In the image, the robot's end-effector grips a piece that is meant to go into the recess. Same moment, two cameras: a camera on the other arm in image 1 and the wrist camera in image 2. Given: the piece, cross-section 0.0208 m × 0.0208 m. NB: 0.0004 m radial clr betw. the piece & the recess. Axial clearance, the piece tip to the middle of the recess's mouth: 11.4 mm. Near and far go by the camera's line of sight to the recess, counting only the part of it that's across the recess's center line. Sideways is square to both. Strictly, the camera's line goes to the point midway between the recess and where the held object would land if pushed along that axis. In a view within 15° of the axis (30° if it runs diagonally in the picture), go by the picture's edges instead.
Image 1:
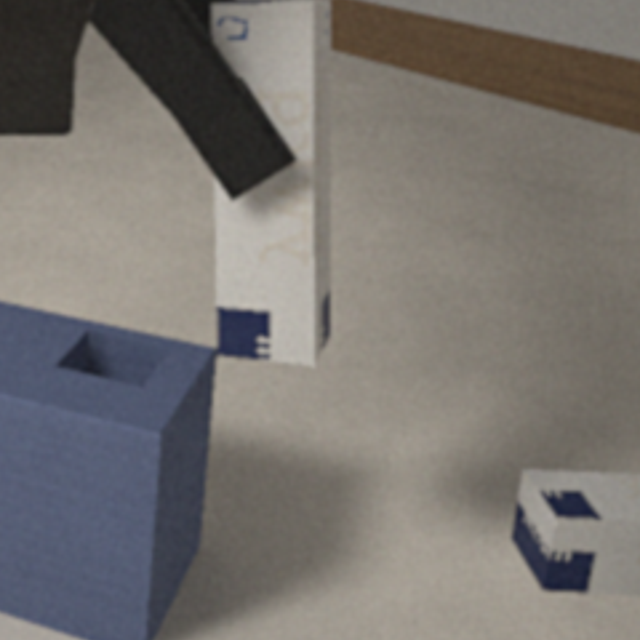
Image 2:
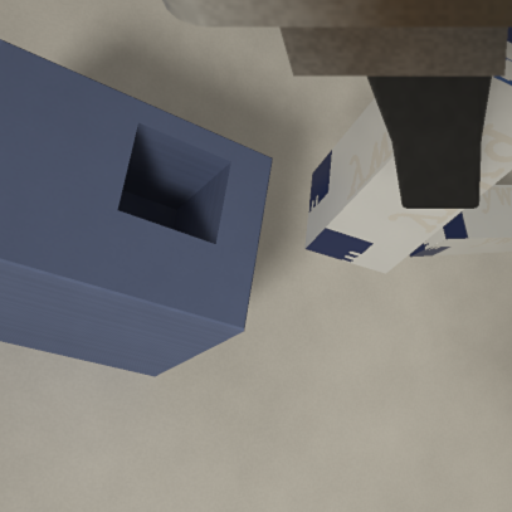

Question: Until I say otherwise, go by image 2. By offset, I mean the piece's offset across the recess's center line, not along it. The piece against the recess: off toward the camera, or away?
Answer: away
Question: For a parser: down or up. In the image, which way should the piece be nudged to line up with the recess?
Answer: up
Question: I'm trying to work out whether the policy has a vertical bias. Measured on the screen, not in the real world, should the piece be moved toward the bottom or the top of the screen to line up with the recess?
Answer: Top
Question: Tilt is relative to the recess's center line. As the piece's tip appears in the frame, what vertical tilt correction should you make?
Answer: Tip tilted up
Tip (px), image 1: (275, 345)
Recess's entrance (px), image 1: (113, 357)
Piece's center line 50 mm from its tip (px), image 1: (273, 122)
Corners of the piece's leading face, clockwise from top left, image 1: (240, 326), (330, 335), (314, 366), (217, 356)
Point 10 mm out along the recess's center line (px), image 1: (116, 318)
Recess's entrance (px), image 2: (177, 184)
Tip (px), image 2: (349, 223)
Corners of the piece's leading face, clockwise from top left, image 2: (312, 173), (389, 200), (385, 273), (304, 249)
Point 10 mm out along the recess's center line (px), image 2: (195, 167)
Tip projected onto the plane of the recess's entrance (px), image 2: (324, 238)
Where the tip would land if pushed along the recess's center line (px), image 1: (270, 391)
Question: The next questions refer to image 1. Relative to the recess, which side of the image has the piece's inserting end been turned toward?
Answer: Right
